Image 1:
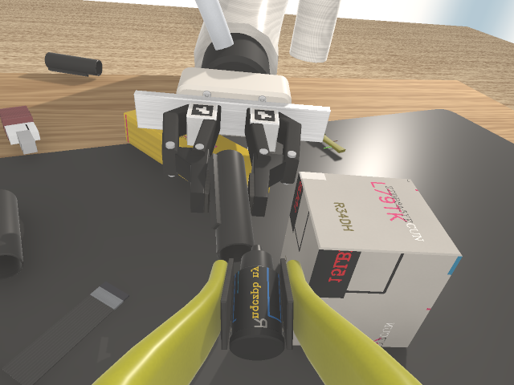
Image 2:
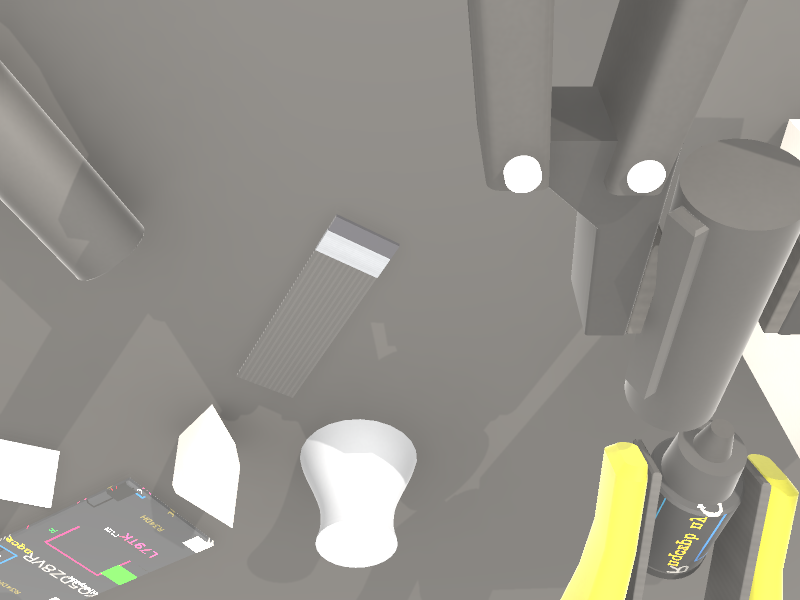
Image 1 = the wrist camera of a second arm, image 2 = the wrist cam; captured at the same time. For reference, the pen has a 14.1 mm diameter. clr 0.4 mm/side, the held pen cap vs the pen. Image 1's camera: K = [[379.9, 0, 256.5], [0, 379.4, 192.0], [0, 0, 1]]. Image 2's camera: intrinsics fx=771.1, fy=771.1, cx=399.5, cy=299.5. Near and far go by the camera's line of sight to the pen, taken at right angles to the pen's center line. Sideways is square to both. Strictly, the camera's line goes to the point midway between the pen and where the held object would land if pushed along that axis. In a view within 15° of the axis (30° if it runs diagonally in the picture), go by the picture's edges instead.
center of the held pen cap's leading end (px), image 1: (236,253)
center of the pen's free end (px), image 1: (256,247)
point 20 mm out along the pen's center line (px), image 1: (256,213)
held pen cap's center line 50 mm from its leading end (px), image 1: (228,168)
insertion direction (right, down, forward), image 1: [0.00, 0.69, -0.73]
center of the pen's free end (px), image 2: (722,428)
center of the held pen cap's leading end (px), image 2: (670,392)
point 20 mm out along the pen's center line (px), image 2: (762,357)
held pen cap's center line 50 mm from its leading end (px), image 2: (736,208)
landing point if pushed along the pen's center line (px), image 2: (668,397)
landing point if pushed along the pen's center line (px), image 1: (236,256)
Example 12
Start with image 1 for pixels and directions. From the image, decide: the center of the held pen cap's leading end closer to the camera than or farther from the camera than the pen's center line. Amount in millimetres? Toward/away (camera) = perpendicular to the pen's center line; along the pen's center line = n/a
farther, 6 mm
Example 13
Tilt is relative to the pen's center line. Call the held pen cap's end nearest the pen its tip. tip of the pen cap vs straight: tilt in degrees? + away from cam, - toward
+8°
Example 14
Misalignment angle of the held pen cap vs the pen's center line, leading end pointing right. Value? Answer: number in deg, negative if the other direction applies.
+7
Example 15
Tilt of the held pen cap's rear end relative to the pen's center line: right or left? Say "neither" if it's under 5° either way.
left
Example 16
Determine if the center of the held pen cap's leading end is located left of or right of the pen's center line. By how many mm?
left, 9 mm
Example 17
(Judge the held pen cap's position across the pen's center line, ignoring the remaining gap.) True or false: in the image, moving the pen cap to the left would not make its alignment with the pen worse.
False
